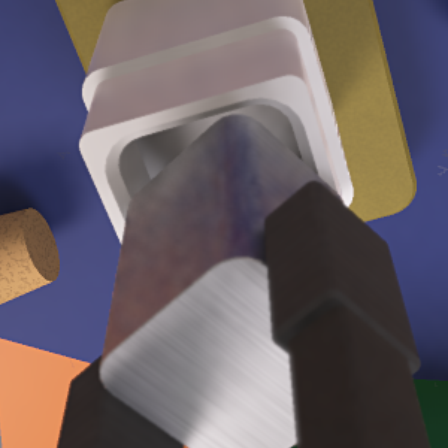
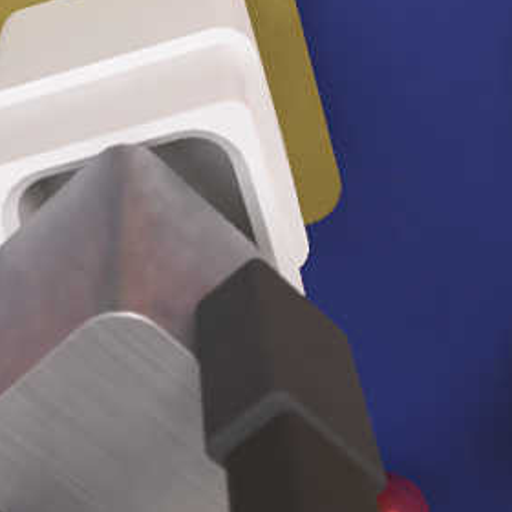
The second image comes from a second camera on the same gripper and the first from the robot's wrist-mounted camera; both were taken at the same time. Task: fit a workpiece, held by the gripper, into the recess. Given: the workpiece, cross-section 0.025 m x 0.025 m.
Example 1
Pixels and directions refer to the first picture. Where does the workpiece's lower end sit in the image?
[236, 211]
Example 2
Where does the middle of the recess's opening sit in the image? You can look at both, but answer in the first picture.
[222, 202]
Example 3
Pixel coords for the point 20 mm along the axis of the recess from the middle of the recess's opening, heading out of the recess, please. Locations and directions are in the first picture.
[222, 282]
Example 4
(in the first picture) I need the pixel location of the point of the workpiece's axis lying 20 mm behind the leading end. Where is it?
[238, 295]
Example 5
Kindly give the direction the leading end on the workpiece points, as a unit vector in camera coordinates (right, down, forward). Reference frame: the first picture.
[-0.02, -0.50, 0.87]
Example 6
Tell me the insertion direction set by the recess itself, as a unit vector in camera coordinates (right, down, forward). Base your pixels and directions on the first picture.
[-0.02, -0.49, 0.87]
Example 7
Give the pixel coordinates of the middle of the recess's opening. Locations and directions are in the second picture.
[146, 259]
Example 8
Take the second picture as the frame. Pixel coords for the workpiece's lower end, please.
[127, 266]
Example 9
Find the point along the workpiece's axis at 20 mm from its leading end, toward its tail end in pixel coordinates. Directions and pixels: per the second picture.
[124, 366]
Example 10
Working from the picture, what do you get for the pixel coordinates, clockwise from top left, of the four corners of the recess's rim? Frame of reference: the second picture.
[3, 195], [222, 133], [279, 319], [78, 371]
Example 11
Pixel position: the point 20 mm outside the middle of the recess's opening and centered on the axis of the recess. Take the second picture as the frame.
[145, 357]
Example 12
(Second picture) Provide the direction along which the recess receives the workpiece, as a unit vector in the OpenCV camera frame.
[-0.02, -0.51, 0.86]
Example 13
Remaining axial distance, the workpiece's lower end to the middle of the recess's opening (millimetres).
2.2 mm
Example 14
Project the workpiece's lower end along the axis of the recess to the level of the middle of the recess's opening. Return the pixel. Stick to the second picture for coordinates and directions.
[127, 257]
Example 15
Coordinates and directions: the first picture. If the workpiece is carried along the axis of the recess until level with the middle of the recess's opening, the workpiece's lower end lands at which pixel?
[236, 204]
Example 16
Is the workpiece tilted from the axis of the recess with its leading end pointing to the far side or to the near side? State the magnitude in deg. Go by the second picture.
far side, 1°
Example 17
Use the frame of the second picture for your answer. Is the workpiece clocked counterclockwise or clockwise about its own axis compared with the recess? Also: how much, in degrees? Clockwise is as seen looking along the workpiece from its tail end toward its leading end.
counterclockwise, 28°
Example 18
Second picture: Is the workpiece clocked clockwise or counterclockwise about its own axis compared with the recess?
counterclockwise
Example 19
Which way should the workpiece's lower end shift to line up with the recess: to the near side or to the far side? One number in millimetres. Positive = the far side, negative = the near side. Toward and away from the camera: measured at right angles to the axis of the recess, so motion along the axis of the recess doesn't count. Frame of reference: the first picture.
-0.3
